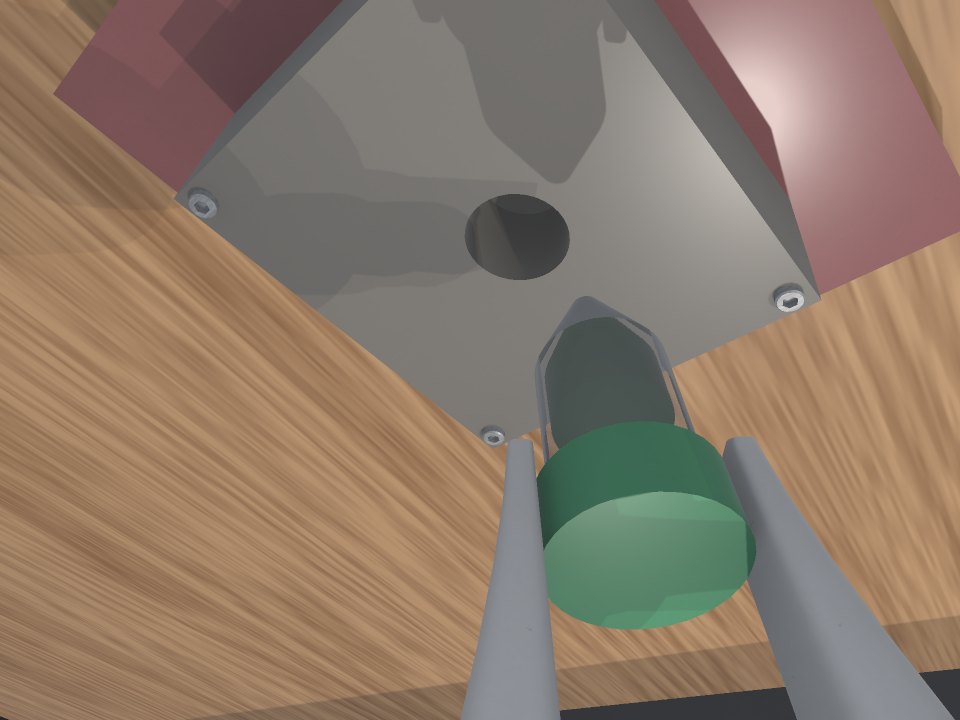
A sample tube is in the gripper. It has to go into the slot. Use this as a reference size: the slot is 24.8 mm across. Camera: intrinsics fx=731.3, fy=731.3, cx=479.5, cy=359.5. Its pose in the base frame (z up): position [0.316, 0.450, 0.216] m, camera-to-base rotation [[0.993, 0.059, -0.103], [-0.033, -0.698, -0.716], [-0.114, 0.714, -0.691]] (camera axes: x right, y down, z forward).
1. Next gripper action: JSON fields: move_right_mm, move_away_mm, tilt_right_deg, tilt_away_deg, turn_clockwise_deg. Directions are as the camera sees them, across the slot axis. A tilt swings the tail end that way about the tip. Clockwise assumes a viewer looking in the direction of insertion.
{"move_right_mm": -16.1, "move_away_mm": 4.2, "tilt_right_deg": -7, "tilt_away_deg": 10, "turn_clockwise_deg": 0}
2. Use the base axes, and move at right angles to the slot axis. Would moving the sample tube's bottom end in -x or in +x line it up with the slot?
-x
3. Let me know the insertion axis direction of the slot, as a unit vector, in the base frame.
[0.00, 0.00, -1.00]
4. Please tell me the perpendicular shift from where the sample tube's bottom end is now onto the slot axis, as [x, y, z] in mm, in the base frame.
[-16.2, -3.7, 0.0]
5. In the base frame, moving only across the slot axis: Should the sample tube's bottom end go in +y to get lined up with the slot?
no
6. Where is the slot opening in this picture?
(516, 239)
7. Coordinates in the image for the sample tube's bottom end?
(585, 308)
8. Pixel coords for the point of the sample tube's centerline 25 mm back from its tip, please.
(603, 384)
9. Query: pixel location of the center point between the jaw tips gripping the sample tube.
(625, 464)
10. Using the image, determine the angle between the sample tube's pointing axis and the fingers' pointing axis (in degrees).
0.0
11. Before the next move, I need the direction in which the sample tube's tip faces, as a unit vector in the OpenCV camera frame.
[-0.01, -0.59, 0.80]
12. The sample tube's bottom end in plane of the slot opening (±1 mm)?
no
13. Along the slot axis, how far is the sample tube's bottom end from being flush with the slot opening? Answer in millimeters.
27 mm
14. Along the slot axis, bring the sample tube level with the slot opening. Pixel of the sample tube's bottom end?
(587, 228)
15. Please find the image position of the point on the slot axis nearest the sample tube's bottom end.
(506, 317)
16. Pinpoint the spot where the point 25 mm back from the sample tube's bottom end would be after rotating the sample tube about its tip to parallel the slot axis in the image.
(583, 401)
